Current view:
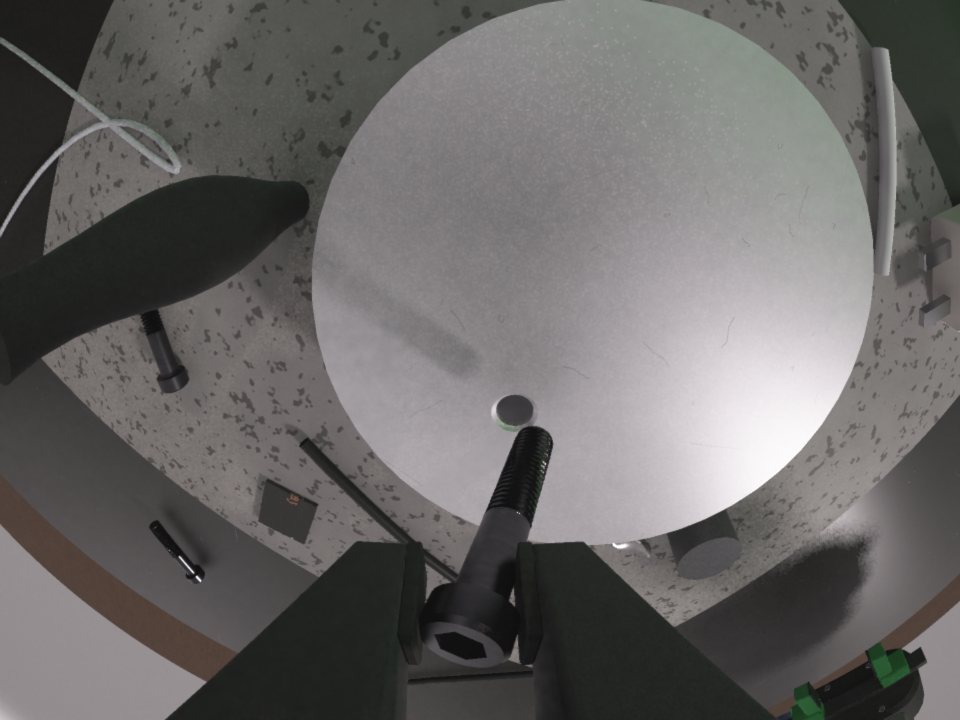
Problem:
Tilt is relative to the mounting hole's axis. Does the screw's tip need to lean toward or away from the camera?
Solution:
It needs to lean toward the camera.
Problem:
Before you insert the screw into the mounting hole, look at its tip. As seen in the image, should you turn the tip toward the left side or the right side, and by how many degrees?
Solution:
The left side, 11 degrees
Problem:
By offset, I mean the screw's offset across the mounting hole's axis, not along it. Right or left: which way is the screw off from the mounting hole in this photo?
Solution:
It's off to the right.
